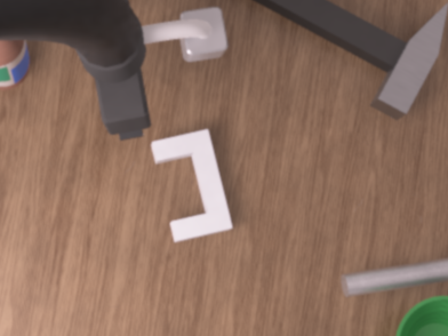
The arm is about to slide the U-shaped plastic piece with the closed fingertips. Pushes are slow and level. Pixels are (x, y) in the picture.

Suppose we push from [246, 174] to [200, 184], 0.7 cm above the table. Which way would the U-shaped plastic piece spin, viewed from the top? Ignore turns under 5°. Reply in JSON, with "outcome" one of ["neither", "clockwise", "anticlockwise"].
{"outcome": "neither"}
